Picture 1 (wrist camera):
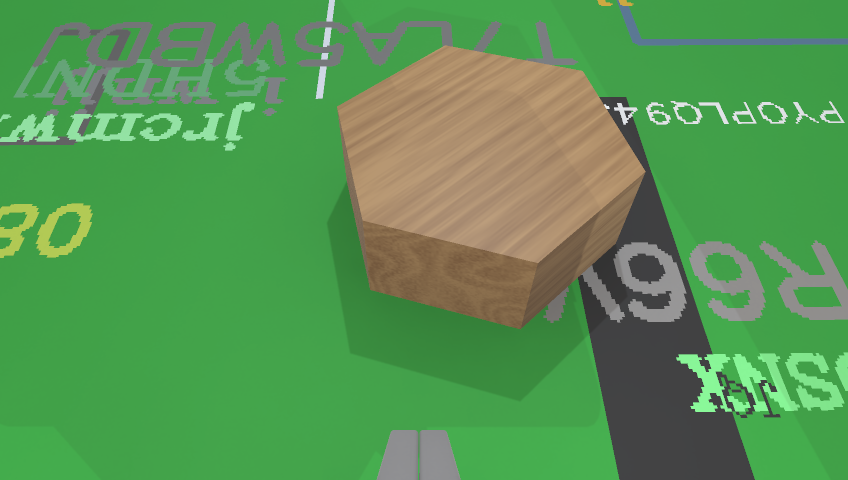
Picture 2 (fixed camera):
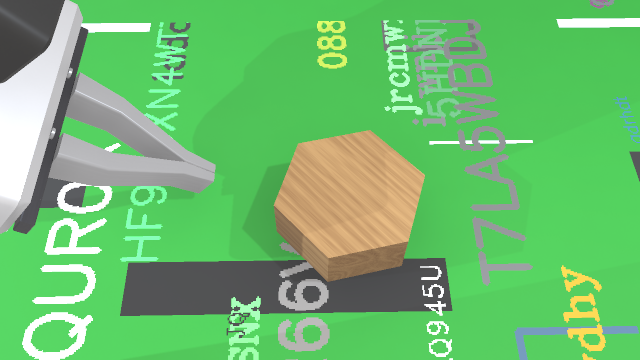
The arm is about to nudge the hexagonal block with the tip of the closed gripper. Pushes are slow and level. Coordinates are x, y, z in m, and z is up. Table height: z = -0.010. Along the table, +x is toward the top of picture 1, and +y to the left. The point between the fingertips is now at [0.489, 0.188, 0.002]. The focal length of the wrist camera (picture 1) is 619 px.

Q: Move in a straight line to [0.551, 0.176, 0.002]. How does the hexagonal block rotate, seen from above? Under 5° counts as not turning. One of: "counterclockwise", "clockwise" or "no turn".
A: no turn
